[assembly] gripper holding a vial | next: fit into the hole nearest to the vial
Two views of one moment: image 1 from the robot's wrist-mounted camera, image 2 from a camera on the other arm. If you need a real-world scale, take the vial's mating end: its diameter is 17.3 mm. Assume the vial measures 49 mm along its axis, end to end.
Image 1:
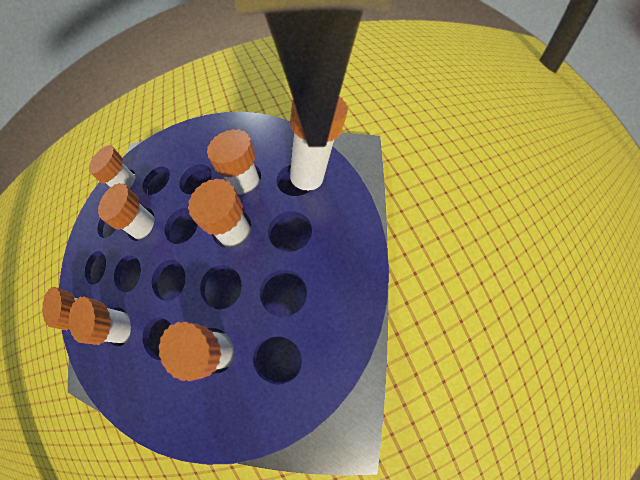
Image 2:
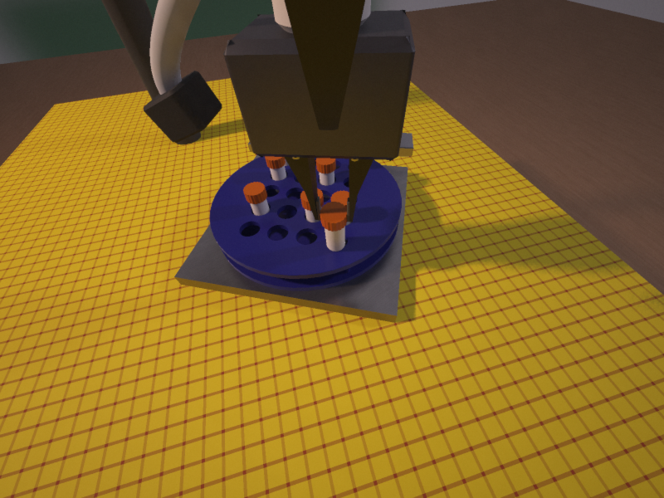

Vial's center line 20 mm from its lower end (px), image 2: (335, 232)
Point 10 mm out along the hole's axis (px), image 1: (294, 167)

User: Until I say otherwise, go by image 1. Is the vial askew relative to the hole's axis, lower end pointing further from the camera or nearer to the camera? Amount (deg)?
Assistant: 0°
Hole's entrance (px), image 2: (336, 240)
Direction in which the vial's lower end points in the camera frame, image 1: [-0.15, 0.39, 0.91]
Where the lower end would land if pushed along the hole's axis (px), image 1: (306, 179)

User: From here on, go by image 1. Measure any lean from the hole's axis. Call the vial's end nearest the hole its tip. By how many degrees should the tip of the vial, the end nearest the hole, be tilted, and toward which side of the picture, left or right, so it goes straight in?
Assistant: 9° to the right

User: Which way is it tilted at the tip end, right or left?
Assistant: left
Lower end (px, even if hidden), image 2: (335, 243)
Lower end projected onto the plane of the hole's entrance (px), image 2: (335, 244)
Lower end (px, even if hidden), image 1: (306, 177)
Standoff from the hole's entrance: 1.4 mm
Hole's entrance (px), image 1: (296, 179)
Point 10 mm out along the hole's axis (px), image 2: (336, 233)
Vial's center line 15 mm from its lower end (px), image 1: (309, 159)
